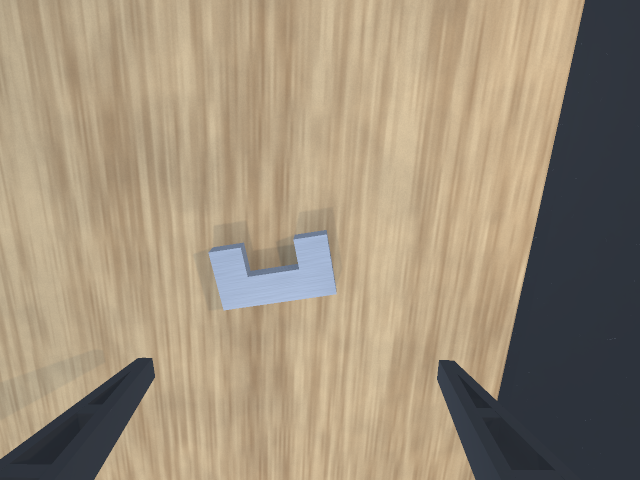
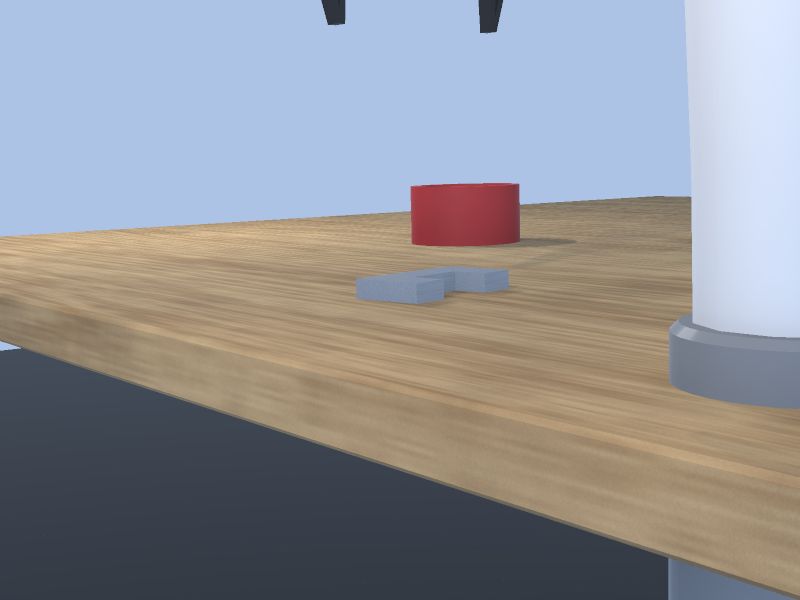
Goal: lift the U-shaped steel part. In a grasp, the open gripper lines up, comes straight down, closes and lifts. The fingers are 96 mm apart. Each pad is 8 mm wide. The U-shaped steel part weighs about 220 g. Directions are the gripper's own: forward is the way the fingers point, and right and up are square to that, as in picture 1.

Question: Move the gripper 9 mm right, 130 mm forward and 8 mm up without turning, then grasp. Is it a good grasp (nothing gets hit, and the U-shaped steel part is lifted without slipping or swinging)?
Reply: No.
